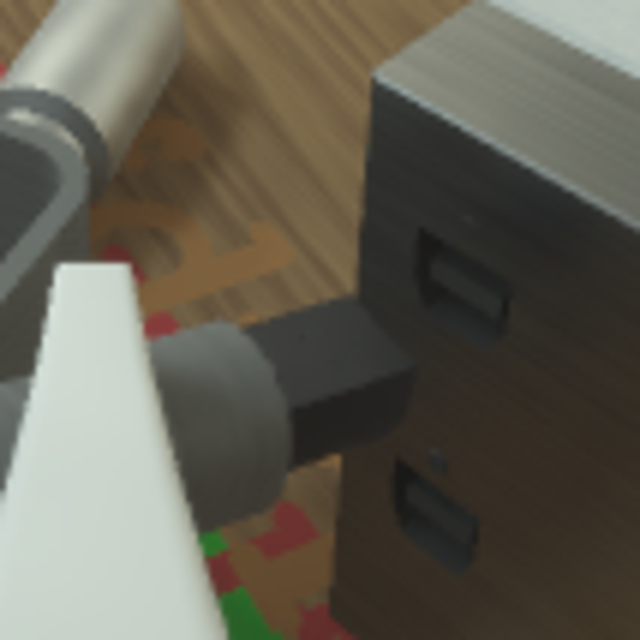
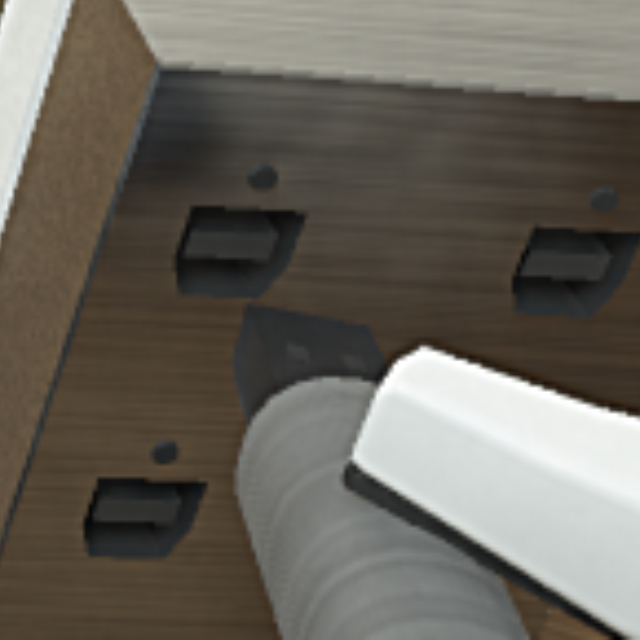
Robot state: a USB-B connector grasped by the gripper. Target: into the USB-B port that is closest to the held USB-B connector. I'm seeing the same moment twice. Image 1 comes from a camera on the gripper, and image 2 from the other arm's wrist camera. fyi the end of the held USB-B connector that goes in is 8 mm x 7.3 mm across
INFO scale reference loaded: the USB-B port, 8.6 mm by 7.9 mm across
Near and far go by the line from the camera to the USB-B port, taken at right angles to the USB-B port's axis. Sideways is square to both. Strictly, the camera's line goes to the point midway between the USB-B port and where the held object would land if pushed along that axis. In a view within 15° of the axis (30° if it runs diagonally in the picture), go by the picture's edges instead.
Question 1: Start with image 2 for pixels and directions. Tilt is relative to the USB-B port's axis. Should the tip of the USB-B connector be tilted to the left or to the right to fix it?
The tip should be tilted to the left.

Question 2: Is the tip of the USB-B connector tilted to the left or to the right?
The tip is tilted to the right.

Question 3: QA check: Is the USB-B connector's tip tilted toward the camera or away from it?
The tip is tilted 16.3° away from the camera.

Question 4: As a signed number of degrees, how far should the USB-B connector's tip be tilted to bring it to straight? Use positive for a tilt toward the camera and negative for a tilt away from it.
+16.3°
